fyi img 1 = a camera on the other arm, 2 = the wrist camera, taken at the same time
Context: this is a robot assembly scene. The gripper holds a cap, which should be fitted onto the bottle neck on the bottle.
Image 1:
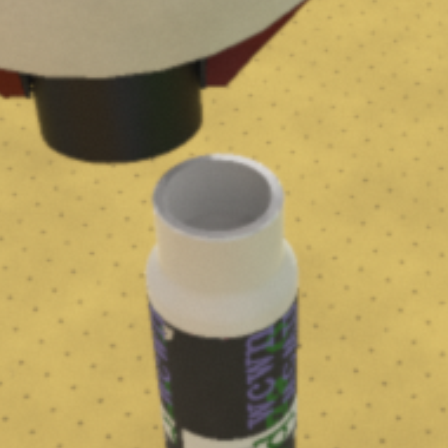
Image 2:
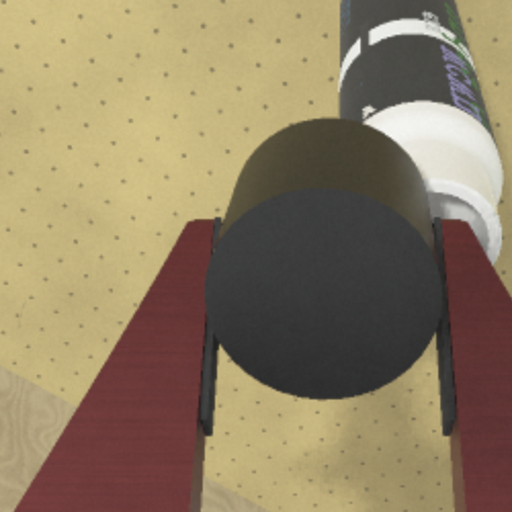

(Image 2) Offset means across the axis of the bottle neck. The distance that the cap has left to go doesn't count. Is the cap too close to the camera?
Yes.

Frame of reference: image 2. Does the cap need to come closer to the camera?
No.

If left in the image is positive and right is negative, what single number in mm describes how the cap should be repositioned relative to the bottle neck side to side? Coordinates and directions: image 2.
-14.5 mm

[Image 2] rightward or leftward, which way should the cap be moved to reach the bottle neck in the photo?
rightward

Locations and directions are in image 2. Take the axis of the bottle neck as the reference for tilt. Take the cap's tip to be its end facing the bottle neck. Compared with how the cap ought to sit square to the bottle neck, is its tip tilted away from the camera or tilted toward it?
Away from the camera
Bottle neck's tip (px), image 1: [218, 194]
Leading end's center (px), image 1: [122, 123]
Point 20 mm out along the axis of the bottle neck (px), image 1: [213, 100]
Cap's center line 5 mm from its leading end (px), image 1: [118, 97]
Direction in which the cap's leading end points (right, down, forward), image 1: [0.02, 0.74, 0.67]
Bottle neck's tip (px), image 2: [428, 243]
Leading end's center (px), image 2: [330, 210]
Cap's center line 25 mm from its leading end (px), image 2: [323, 291]
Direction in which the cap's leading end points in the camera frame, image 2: [0.04, -0.35, 0.94]
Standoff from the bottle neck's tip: 0.81 cm
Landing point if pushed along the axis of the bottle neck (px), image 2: [331, 181]
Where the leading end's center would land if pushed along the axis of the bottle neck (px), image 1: [126, 160]

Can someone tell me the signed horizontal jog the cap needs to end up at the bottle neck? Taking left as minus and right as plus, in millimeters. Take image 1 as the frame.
+15.5 mm

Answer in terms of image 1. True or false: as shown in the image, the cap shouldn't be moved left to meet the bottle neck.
True
